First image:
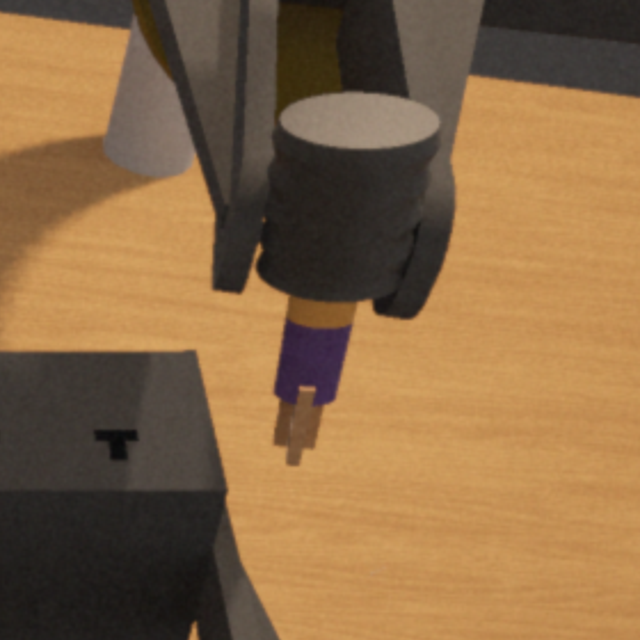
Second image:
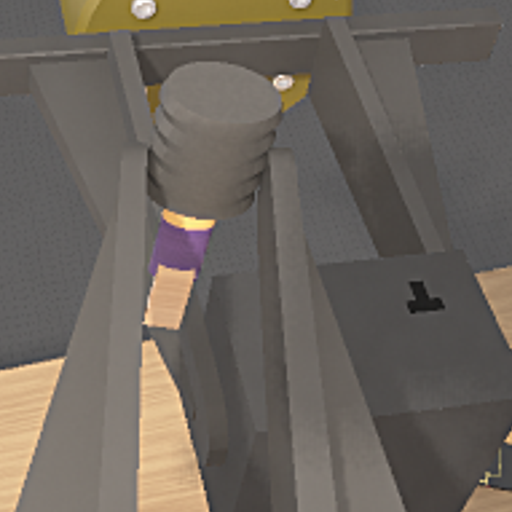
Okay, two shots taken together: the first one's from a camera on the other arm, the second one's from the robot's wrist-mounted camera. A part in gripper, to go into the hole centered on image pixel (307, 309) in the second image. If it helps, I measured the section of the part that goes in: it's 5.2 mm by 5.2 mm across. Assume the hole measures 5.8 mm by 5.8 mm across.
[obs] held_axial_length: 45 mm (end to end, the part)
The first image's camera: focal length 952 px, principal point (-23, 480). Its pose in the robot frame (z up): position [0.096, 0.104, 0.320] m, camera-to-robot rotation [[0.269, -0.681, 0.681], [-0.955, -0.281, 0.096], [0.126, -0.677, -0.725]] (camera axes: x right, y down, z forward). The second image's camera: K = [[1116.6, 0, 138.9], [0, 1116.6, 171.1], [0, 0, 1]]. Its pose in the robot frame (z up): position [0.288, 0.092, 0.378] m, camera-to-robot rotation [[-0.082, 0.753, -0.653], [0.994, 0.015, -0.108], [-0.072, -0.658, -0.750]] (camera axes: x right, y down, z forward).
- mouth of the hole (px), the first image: (117, 444)
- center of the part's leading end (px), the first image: (293, 452)
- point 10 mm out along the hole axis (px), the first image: (124, 387)
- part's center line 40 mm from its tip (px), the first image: (348, 171)
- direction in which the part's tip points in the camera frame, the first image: [0.11, 0.68, 0.73]
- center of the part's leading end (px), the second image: (161, 313)
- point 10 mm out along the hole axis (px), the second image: (320, 269)
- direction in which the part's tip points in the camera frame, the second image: [-0.15, 0.69, 0.71]
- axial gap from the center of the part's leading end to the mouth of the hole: 0.3 mm
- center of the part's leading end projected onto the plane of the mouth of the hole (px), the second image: (161, 314)
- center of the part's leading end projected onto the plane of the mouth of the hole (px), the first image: (292, 454)
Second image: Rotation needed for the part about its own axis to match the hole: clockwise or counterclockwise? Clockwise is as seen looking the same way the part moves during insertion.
counterclockwise
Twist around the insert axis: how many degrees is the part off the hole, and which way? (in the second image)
14°, clockwise
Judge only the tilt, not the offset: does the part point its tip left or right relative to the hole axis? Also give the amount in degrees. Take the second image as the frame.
left, 5 degrees
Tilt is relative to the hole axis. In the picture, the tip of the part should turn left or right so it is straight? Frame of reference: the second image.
right
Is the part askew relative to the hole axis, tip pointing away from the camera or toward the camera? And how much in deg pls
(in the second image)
toward, 2 degrees
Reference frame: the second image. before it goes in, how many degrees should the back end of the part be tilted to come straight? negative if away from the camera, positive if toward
+2°
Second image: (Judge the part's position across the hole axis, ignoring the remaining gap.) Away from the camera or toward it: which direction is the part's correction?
Away from the camera.
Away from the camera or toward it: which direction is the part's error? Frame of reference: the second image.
Toward the camera.
